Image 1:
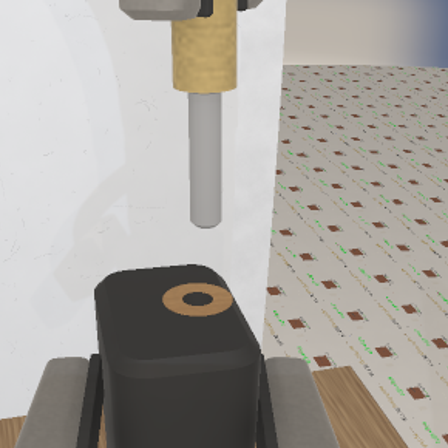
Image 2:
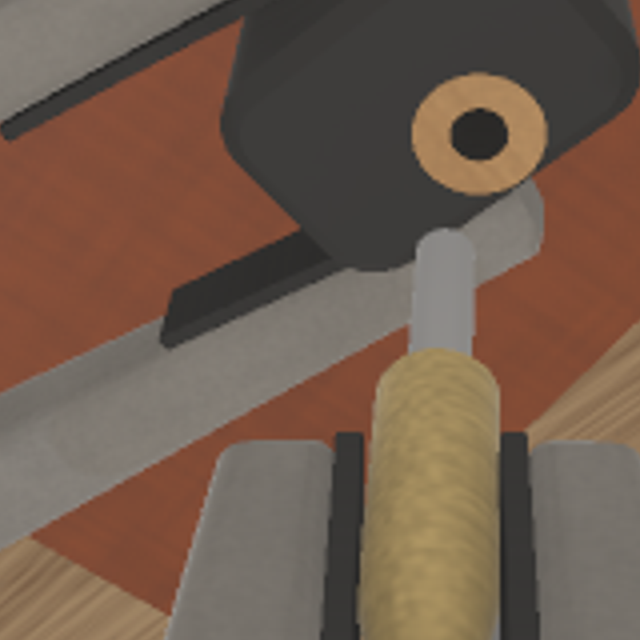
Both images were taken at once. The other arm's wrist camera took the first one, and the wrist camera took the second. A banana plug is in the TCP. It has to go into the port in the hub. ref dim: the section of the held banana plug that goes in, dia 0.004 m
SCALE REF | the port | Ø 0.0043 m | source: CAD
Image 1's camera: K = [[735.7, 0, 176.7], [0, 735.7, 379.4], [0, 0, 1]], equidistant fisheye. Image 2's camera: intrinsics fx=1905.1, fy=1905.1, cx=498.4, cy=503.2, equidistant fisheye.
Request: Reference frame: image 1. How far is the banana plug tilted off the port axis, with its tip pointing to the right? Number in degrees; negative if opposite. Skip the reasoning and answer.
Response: 1
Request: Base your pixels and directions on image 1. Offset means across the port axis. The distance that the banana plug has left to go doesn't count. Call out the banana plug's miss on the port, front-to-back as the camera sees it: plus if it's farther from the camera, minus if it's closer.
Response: -3 mm
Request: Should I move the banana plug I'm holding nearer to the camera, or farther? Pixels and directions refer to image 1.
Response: I should move it farther.
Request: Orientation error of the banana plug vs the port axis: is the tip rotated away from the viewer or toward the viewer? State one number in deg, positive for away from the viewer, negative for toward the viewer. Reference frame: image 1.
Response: 1
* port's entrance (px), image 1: [197, 299]
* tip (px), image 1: [206, 224]
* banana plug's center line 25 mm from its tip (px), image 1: [204, 28]
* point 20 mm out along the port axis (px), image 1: [197, 160]
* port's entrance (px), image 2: [479, 134]
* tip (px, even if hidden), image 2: [445, 250]
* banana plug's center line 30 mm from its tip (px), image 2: [431, 525]
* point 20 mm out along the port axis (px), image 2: [484, 275]
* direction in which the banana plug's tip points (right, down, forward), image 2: [0.00, -0.61, 0.79]
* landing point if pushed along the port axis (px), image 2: [445, 164]
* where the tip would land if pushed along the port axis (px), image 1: [205, 310]
